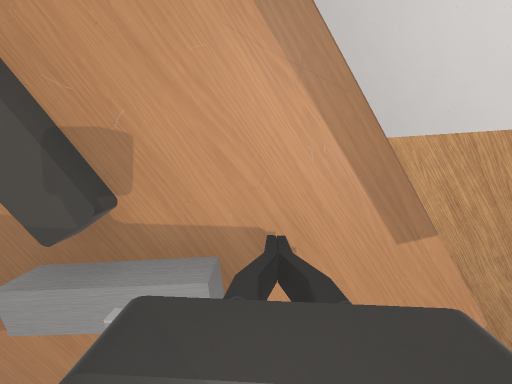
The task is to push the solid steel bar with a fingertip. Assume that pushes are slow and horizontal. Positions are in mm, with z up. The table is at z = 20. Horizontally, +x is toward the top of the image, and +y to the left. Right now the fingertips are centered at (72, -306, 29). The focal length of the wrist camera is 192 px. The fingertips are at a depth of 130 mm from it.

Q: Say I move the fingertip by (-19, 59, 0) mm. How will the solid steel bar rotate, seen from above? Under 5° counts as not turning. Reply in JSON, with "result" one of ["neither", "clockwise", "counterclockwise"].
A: {"result": "neither"}

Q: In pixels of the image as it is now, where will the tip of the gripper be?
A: (190, 272)

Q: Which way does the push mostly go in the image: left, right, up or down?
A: left

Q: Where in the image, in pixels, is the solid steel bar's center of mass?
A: (118, 294)

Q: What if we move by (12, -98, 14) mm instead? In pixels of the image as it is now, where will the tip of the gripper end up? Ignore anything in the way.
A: (449, 247)

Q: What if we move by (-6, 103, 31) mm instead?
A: (88, 285)

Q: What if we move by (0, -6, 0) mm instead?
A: (284, 249)

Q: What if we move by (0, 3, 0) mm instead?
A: (270, 249)
